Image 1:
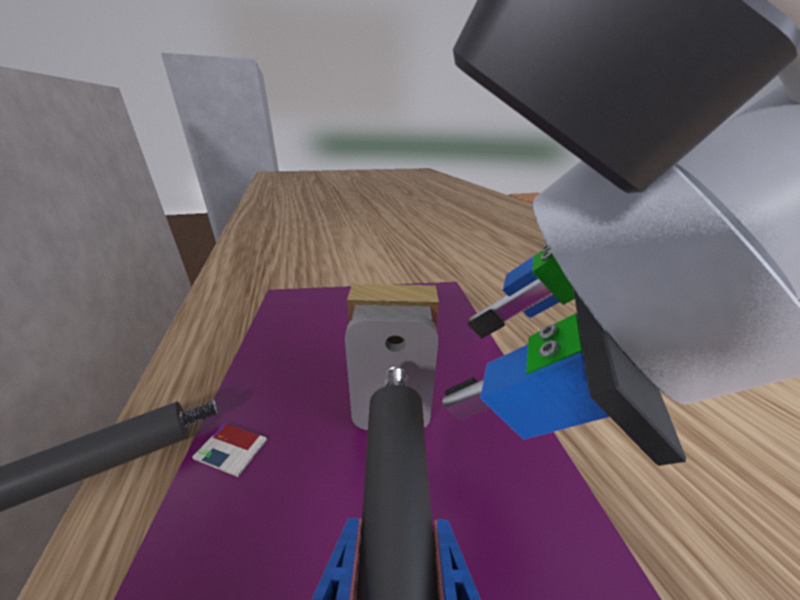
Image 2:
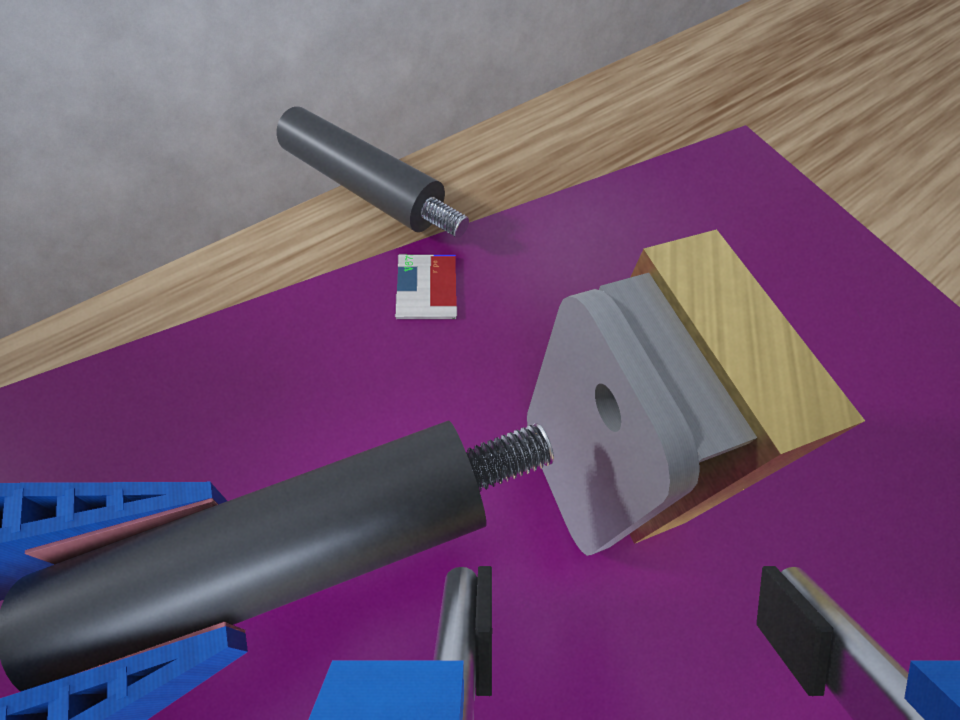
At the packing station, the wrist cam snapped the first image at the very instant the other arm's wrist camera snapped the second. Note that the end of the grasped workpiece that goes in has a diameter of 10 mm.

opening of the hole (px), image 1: (395, 343)
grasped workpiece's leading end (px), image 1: (395, 373)
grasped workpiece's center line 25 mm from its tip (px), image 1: (396, 415)
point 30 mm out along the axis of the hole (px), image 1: (393, 386)
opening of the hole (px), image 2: (607, 407)
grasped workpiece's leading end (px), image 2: (544, 443)
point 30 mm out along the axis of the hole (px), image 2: (476, 451)
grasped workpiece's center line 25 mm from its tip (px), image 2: (437, 483)
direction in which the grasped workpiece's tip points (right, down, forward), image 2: [0.92, -0.30, 0.24]
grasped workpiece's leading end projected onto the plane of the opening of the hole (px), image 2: (599, 424)
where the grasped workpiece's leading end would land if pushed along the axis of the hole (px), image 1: (396, 355)
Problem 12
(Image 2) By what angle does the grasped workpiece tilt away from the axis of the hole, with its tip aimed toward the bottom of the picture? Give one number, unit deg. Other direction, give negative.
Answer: -2
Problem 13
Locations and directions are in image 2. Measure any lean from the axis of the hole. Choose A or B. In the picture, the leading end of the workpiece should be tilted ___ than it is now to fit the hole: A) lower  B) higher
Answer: A
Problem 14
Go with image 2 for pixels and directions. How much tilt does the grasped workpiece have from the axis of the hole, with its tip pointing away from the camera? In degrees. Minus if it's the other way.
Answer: 0
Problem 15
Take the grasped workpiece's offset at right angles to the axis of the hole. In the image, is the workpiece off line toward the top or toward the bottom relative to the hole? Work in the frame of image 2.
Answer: Toward the bottom
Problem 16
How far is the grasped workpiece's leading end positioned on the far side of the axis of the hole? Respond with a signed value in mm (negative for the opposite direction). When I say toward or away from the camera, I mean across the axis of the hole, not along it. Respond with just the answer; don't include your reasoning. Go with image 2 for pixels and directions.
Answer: 7.4
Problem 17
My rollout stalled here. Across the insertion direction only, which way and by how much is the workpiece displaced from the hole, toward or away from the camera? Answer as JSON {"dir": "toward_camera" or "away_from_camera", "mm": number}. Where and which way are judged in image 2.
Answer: {"dir": "away_from_camera", "mm": 7.4}
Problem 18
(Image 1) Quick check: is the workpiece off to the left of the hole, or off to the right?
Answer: It's off to the right.
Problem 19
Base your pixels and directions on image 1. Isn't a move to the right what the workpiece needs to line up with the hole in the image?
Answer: No
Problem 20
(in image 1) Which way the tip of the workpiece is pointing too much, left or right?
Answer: It points too much to the left.
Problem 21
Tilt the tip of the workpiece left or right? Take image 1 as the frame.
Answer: Right
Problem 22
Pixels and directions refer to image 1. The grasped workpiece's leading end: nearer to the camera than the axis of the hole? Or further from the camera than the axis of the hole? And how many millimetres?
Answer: 7.9 mm further
